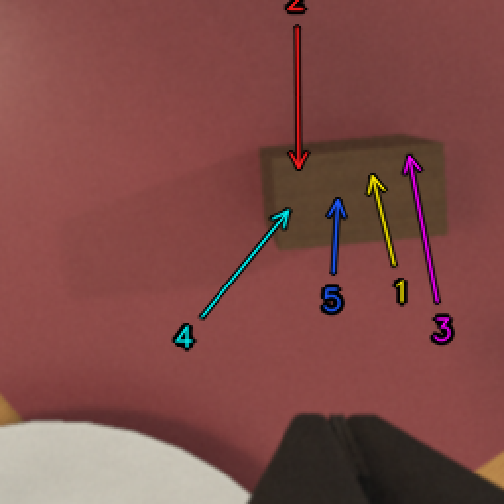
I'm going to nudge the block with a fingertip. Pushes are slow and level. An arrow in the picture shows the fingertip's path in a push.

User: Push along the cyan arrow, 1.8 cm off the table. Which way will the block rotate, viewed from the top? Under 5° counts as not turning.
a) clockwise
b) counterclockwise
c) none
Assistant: a
